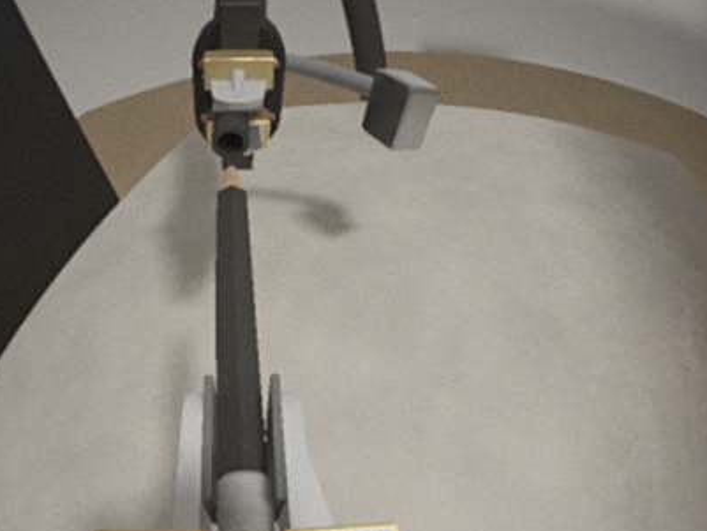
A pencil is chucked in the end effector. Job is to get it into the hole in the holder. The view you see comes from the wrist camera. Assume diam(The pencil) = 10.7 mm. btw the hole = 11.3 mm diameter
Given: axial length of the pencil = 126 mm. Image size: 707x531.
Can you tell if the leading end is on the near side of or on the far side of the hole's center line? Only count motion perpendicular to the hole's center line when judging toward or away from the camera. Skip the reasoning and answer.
Near side
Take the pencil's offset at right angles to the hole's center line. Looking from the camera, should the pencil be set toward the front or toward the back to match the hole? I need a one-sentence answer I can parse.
It should be set toward the back.
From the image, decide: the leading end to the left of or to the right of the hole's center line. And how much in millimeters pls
0.6 mm right
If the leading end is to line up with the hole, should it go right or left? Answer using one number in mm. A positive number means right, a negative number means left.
-0.6
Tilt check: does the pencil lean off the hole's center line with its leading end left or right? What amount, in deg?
1° left
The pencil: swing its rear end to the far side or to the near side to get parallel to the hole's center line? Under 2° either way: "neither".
neither
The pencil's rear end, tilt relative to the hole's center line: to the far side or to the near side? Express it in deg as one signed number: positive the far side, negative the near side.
-1
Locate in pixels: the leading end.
x=231, y=162
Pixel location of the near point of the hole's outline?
x=230, y=131
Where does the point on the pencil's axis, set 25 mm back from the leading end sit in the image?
x=231, y=199
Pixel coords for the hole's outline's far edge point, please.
x=229, y=154
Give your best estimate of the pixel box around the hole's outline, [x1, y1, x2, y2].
[216, 131, 243, 154]
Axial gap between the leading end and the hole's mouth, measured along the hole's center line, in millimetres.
28.6 mm
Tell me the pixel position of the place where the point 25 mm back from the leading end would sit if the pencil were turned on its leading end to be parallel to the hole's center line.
x=230, y=200
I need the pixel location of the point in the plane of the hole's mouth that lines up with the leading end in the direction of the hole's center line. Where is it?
x=232, y=130
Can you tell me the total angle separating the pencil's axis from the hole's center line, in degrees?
1
